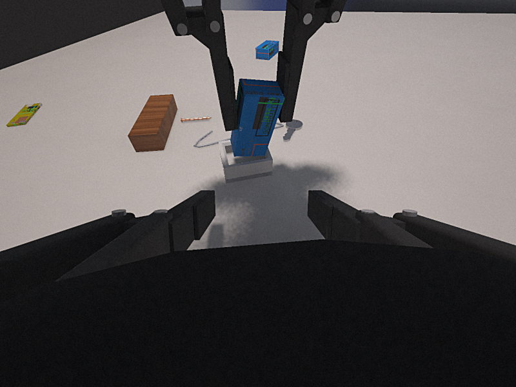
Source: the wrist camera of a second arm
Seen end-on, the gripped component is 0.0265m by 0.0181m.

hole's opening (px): (244, 150)
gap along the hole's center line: 0.36 cm

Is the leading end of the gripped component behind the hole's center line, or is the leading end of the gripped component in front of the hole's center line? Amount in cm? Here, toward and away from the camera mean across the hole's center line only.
in front, 0.19 cm

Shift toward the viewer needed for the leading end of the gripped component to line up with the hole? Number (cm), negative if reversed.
-0.19
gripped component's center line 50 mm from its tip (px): (260, 95)
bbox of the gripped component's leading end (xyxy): [231, 141, 263, 156]
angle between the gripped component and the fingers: 12°
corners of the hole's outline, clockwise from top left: (224, 144), (259, 138), (266, 156), (228, 163)

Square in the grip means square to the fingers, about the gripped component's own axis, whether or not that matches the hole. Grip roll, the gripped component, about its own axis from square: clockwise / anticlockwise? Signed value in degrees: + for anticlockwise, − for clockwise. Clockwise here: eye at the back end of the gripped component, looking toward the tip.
0

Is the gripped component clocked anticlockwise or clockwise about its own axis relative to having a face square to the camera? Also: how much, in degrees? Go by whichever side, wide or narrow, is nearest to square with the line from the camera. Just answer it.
anticlockwise, 22°
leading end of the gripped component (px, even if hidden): (247, 148)
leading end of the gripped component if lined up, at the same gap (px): (244, 147)
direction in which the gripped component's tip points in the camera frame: [-0.21, 0.54, 0.81]

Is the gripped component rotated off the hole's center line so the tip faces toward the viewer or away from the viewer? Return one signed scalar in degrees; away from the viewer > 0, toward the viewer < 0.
+3

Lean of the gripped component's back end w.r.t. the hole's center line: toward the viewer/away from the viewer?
toward
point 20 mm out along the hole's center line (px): (243, 131)

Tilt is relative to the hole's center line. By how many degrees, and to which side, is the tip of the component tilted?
12° to the left

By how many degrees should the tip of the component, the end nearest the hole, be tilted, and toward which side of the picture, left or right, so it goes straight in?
12° to the right
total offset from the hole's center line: 0.30 cm
